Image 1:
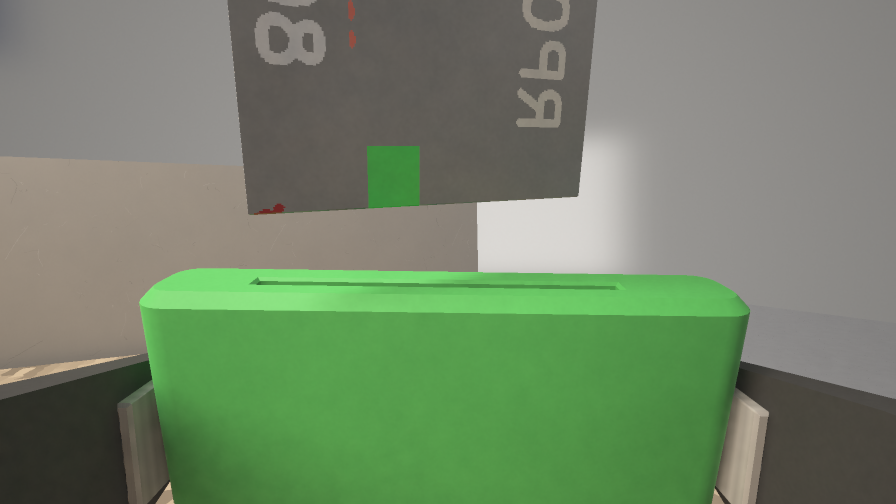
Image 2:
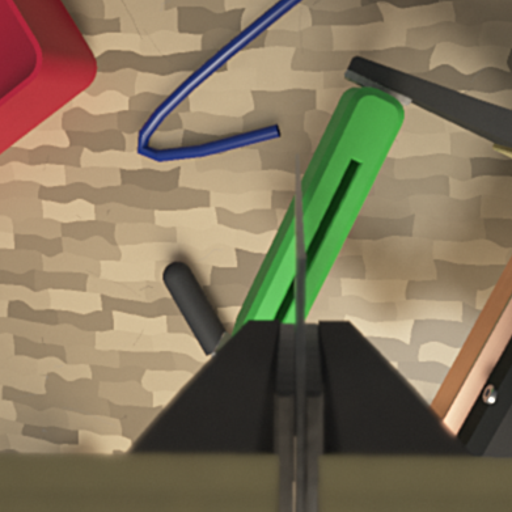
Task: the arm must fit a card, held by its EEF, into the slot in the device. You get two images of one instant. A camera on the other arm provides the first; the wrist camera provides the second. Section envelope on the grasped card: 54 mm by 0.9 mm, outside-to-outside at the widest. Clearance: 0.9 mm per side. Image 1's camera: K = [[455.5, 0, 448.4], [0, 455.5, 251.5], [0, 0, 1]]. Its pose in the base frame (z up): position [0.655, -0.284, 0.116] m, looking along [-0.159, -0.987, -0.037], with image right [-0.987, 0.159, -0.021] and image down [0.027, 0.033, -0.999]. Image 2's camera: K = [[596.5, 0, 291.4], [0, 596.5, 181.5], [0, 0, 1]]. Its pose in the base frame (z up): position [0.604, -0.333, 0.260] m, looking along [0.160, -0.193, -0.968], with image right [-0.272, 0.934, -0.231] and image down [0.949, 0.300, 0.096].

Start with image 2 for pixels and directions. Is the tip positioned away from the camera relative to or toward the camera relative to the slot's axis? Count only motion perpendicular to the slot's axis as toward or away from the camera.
toward
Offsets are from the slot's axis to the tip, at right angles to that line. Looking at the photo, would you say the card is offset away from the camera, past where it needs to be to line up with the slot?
No
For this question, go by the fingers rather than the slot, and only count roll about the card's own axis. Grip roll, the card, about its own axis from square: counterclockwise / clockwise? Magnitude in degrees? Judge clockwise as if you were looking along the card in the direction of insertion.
0°
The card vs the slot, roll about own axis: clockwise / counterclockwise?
counterclockwise
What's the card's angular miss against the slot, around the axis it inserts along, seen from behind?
25 degrees counterclockwise
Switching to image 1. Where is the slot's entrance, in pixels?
(438, 283)
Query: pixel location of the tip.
(438, 204)
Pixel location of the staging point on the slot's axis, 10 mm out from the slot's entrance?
(438, 219)
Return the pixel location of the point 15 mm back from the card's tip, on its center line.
(439, 102)
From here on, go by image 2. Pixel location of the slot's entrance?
(309, 256)
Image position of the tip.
(296, 264)
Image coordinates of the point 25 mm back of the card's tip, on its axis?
(297, 301)
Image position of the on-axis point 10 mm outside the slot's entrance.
(310, 267)
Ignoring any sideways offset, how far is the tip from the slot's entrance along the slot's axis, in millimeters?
11.7 mm
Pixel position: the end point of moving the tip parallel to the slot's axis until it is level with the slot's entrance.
(297, 251)
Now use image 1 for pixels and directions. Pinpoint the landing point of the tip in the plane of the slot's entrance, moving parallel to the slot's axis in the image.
(437, 276)
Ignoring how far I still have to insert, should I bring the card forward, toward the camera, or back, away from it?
I should bring it forward.
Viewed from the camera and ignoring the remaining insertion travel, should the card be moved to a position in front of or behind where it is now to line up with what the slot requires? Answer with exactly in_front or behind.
in_front
